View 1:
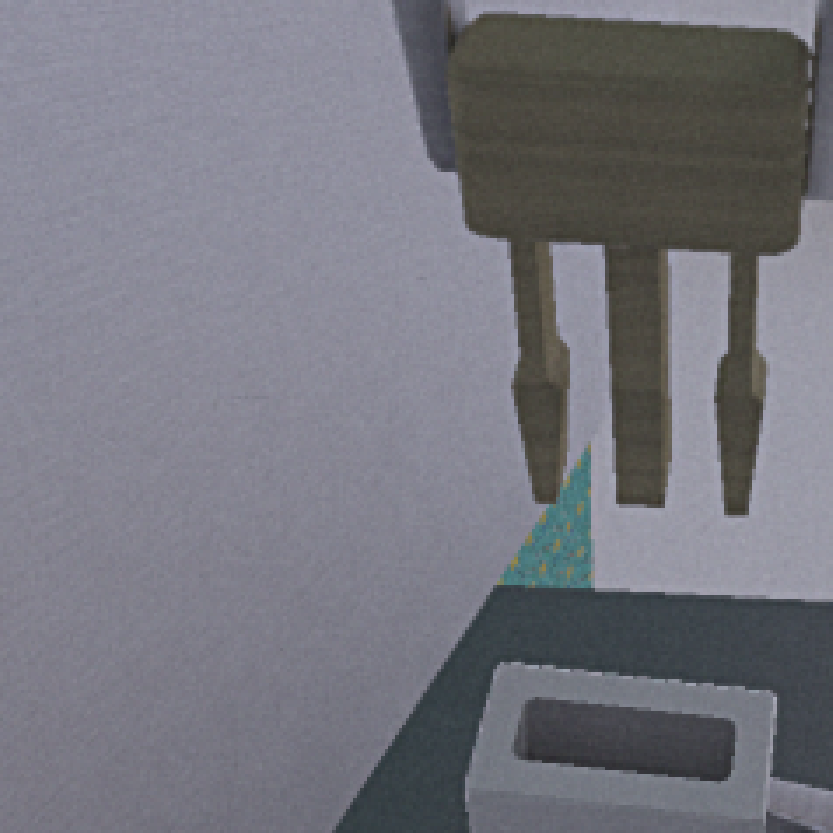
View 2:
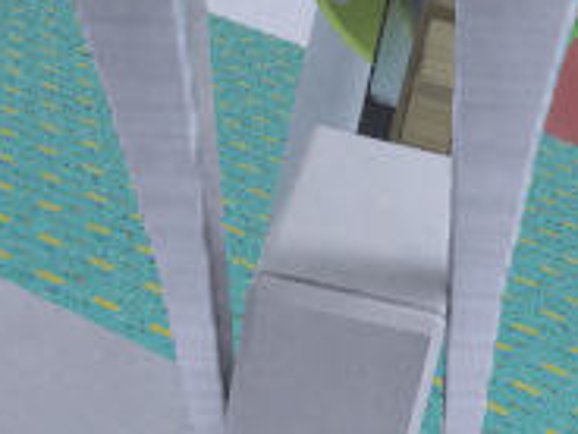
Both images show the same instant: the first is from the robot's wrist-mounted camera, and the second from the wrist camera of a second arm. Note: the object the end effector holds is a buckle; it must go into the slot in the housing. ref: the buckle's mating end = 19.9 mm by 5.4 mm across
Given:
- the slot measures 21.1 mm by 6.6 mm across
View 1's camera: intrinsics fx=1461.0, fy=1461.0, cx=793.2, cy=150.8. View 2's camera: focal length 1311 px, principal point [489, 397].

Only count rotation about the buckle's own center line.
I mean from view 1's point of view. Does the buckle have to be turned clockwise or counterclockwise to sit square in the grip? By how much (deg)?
Clockwise, 1 deg
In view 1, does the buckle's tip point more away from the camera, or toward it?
Away
